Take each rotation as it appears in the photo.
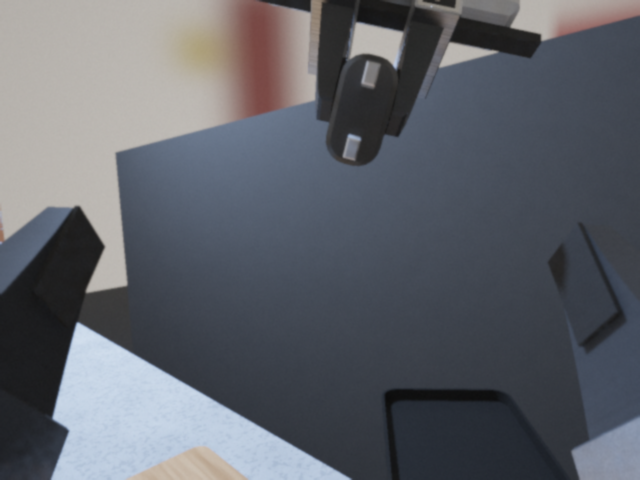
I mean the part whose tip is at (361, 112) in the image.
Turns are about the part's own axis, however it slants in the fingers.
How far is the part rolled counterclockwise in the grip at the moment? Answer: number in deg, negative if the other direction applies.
-2
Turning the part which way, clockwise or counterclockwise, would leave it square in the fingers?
Counterclockwise
